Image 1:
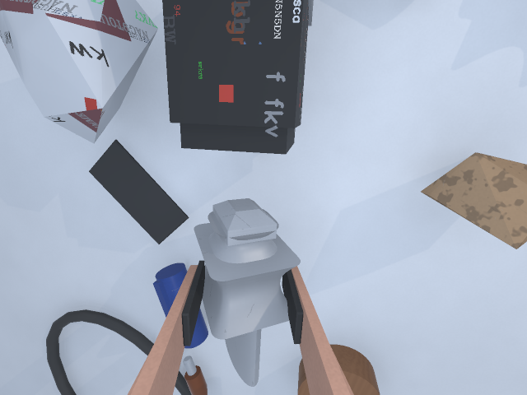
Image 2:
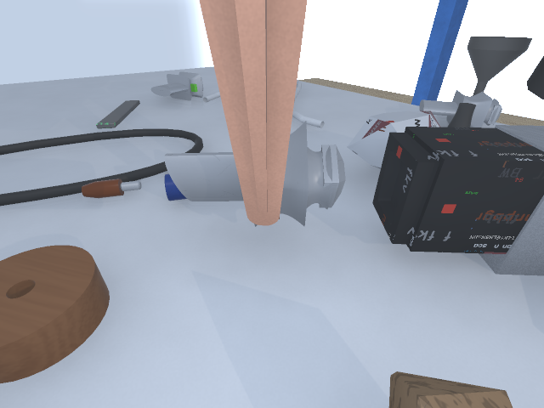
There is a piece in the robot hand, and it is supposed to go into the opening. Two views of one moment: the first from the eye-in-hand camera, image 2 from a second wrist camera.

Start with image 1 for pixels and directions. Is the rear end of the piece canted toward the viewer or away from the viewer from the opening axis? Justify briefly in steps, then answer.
Tip at (242, 204)
50 mm back along its center line: (240, 314)
If it were straight, that would be at (241, 318)
The difference has a component of 4.6 px away from the viewer
At about 1.71 px/mm, that's 4.6 / 1.71 = 2.7 mm
Its rear end leans asin(2.7 / 50) = 3° that way, so its tip points toward the viewer
Answer: Away

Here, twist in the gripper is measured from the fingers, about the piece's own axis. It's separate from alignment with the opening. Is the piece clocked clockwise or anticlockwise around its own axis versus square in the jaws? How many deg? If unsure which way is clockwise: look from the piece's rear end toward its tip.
19° clockwise

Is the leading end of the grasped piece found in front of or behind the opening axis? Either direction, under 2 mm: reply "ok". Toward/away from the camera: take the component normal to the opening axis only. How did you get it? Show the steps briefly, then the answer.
Image 1: tip at (242, 204), opening at (246, 145)
Image 2: tip at (342, 177), opening at (390, 186)
Let g be the gap along the axis, d the offset away from image 1's camera, and s the offset to the right in image 1
s ≈ -1.1 mm
In image 1 it looks 21.0 mm out along the axis: 0.99 g - 0.1 d = 21.0
In image 2 it looks -3.2 mm across the axis (down is positive): 0.74 d + 0.68 s = -3.2
Solving: g = 20.9 mm, d = -3.3 mm
Answer: In front

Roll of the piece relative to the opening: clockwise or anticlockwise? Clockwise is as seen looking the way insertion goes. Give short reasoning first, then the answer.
Across its tip, its midline runs from (231, 205) to (253, 203)
Matched to the opening, that would run from (231, 203) to (254, 205)
So it's rolled about 32° clockwise
Answer: Clockwise

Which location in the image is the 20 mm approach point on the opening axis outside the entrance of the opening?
(245, 199)

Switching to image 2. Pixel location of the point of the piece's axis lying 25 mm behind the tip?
(282, 178)

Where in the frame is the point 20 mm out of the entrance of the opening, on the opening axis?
(343, 185)

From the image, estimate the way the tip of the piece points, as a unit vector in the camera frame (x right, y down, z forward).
[1.00, -0.01, -0.08]

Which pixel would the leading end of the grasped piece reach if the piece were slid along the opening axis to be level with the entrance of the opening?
(392, 178)

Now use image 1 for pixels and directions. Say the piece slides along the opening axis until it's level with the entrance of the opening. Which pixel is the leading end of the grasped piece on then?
(243, 146)
